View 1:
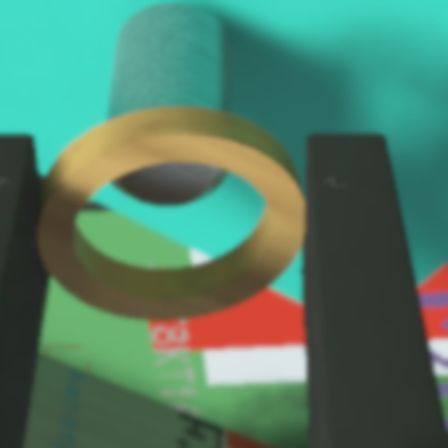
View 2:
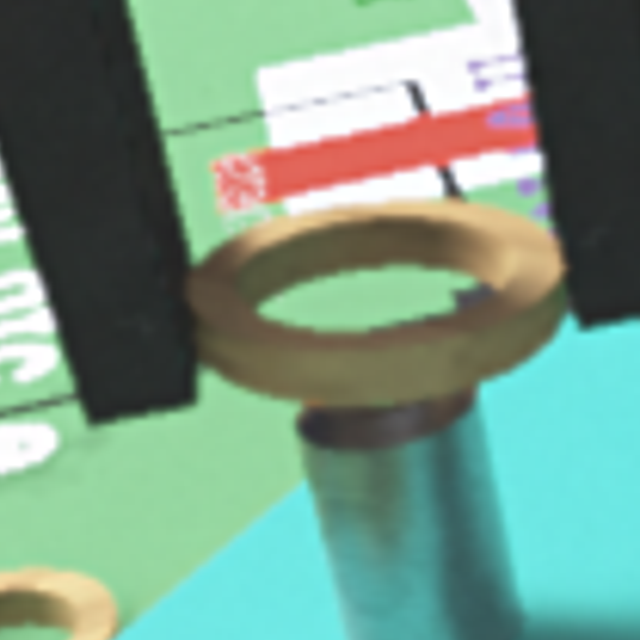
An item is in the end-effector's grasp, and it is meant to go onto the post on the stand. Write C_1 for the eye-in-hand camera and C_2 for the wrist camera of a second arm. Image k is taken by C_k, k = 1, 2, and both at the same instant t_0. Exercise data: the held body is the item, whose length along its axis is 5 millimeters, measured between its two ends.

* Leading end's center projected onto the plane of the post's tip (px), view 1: (172, 171)
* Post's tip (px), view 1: (164, 172)
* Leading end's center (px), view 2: (380, 324)
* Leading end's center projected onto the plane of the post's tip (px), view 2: (393, 381)
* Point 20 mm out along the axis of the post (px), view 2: (332, 162)
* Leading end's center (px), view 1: (170, 202)
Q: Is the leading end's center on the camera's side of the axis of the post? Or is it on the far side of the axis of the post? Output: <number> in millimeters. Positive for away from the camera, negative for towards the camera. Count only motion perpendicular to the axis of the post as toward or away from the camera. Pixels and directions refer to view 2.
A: 0.2
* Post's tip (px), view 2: (381, 385)
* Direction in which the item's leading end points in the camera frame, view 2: [0.04, 0.88, 0.47]
